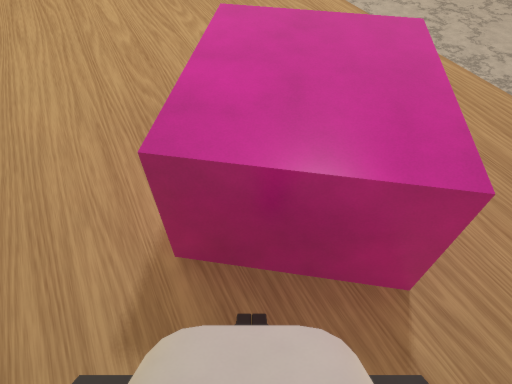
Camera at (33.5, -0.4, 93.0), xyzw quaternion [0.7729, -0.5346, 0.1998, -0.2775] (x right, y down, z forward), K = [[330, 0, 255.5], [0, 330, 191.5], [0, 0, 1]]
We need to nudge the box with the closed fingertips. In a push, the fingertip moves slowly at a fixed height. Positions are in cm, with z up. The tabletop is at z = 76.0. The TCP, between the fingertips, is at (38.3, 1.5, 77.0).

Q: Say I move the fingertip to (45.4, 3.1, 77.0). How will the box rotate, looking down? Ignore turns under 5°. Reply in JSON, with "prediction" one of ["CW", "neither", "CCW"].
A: {"prediction": "CW"}
